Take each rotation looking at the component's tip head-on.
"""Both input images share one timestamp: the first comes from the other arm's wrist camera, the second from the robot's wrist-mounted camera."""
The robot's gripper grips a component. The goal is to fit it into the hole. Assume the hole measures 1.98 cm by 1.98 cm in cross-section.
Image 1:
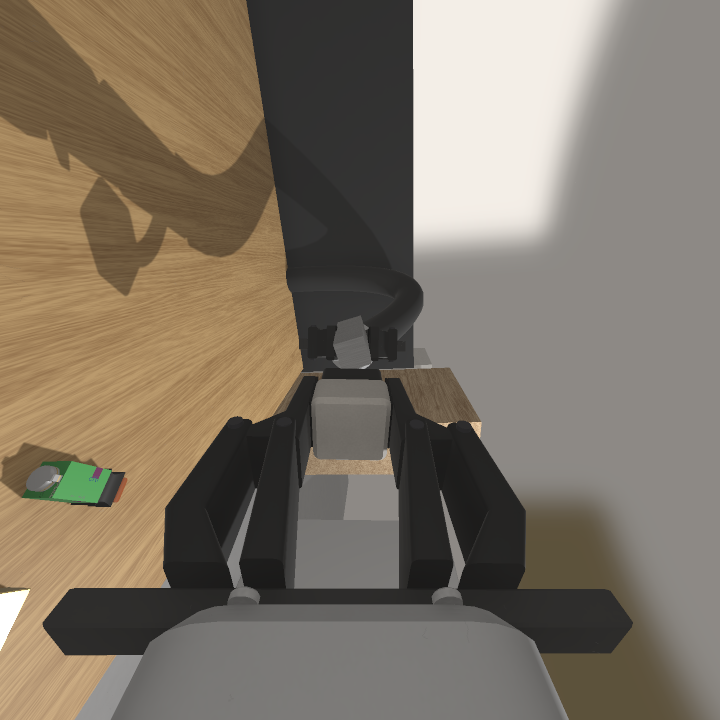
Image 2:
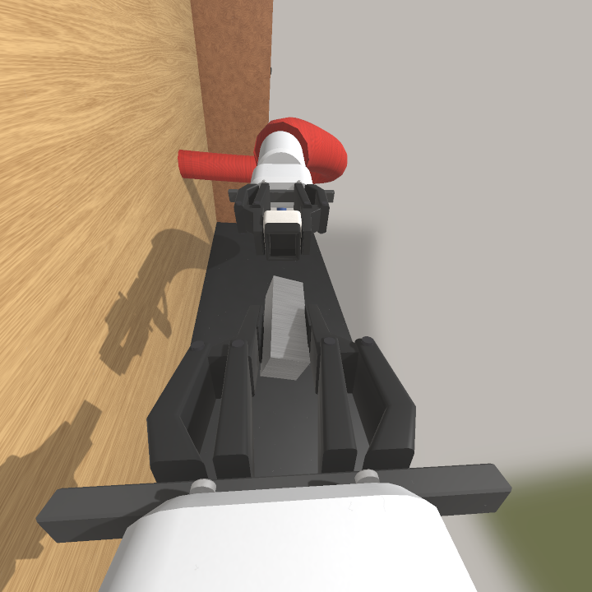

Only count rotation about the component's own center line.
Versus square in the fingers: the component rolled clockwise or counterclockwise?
Counterclockwise

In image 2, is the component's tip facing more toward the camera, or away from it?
Away
